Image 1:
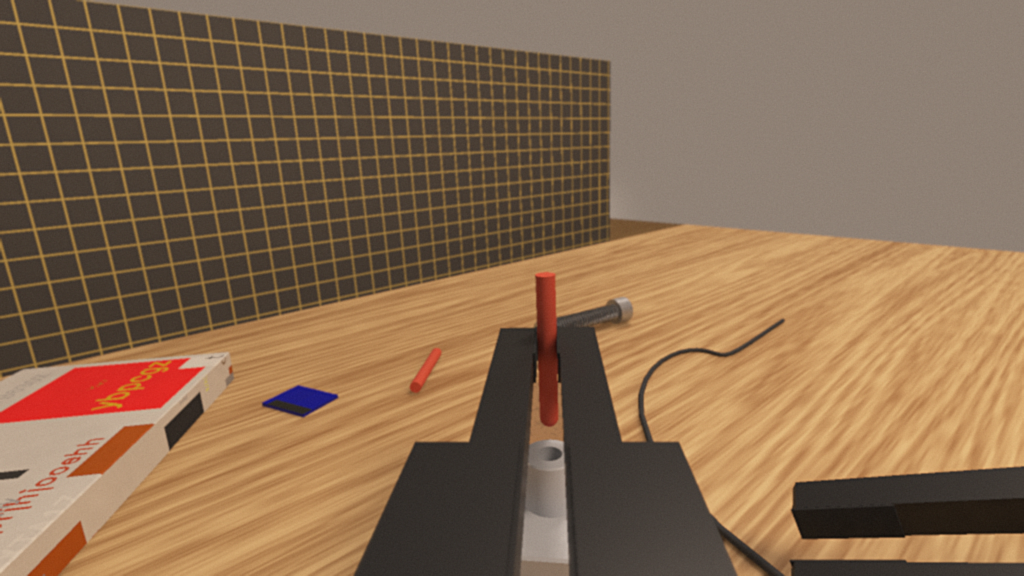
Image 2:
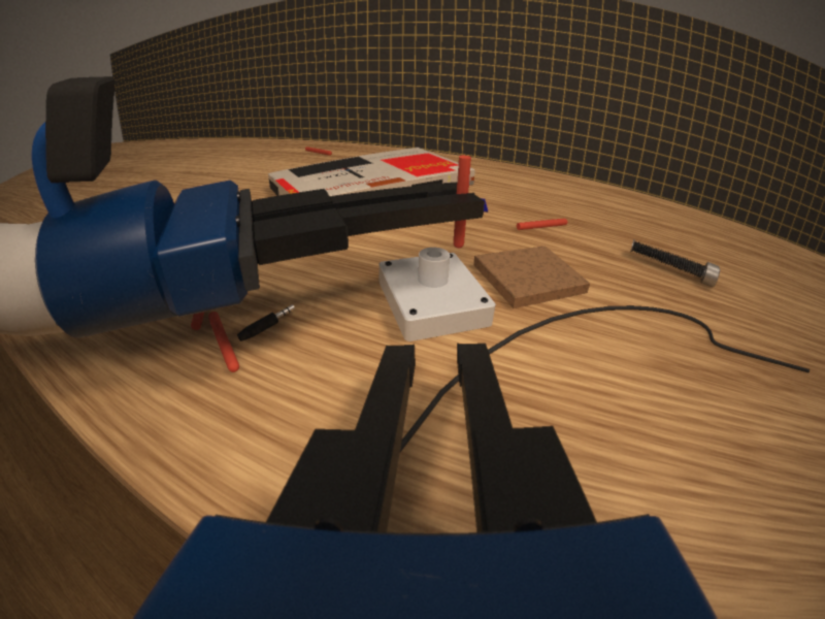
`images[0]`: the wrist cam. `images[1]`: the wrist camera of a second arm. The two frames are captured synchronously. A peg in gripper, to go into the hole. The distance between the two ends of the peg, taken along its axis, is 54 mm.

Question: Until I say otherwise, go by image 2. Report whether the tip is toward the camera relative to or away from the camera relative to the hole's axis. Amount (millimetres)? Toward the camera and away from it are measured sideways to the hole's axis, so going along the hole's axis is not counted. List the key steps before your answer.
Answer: Image 2: tip at (458, 247), hole at (434, 253)
Image 1: tip at (549, 425), hole at (549, 453)
Let g be the gap along the axis, d the offset away from image 2's camera, and s the offset to the right in image 2
s ≈ 13.4 mm
In image 2 it looks 4.4 mm out along the axis: 0.88 g + 0.47 d - 0.02 s = 4.4
In image 1 it looks 0.3 mm across the axis (right is positive): -0.89 d + 0.46 s = 0.3
Solving: g = 1.8 mm, d = 6.6 mm
Answer: away, 6.6 mm
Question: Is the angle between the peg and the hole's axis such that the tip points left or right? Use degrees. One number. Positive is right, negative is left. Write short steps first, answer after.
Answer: Tip at (458, 247)
50 mm back along its center line: (464, 164)
If it were straight, that would be at (464, 164)
The difference has a component of 0.0 px left
At about 1.9 px/mm, that's 0.0 / 1.9 = 0.0 mm
Its rear end leans asin(0.0 / 50) = 0° that way
Answer: 0
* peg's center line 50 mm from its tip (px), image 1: (545, 286)
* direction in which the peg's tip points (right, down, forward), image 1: [0.04, 0.97, 0.25]
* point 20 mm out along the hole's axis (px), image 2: (436, 221)
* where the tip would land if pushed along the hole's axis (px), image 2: (458, 250)
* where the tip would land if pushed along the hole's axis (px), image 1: (549, 429)
